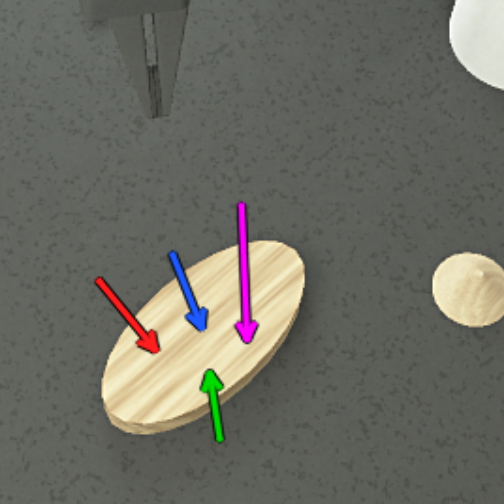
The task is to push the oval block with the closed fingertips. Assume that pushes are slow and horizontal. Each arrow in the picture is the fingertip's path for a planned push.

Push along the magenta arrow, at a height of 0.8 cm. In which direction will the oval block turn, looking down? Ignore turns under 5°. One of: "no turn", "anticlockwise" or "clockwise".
clockwise
